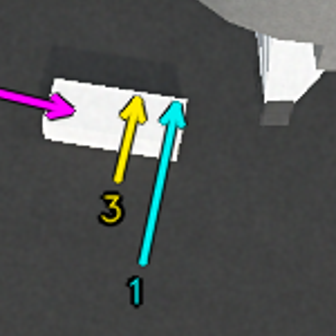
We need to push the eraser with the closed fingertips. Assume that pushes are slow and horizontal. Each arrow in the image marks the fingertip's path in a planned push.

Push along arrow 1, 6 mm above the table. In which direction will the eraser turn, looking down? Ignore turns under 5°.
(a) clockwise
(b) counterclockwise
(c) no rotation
b

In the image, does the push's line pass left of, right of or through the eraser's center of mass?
Right of it

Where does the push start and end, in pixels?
From (143, 262) to (176, 105)
